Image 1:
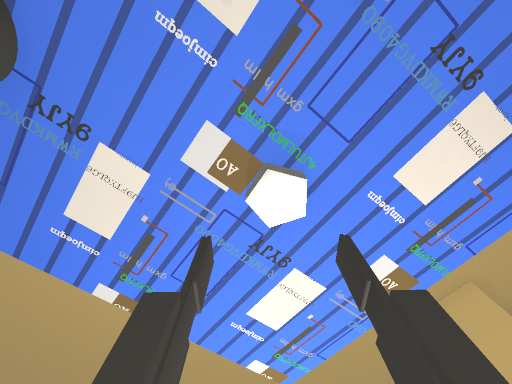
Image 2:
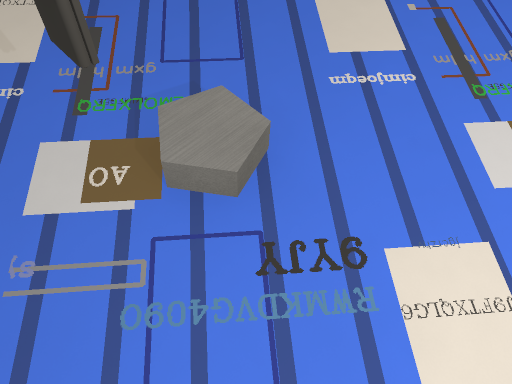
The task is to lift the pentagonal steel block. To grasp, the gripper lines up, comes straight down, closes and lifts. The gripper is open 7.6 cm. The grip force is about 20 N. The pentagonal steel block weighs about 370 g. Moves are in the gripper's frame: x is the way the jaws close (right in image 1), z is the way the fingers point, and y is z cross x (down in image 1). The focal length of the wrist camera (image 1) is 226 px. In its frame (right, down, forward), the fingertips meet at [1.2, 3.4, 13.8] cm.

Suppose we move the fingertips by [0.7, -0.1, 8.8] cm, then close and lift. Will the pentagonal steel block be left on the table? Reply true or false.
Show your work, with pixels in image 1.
Open fingertips: [236, 191] and [314, 190]
Their height above the table: 0.4 cm
Way in: clear.
The fingers overlap it by 1.7 cm from their tips.
Width at the pads: 5.5 cm
Once gripped, the pads press on it head-on.
Weight: about 370 g
Center of mass: [277, 194], 0.3 cm horizontally from the middle of where it's gripped
The pads can hold that.
Answer: false

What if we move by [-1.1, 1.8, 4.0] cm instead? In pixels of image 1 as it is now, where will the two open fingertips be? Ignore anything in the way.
[209, 236] and [303, 235]

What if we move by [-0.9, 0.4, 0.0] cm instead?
[199, 254] and [321, 253]

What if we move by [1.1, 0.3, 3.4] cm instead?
[235, 224] and [336, 223]

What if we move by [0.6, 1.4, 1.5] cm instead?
[226, 251] and [335, 250]

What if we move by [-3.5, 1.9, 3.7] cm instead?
[179, 240] and [274, 239]

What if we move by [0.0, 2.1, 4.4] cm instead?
[224, 236] and [316, 235]

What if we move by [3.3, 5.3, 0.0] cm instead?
[265, 310] and [374, 309]

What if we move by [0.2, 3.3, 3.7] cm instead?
[227, 254] and [320, 253]
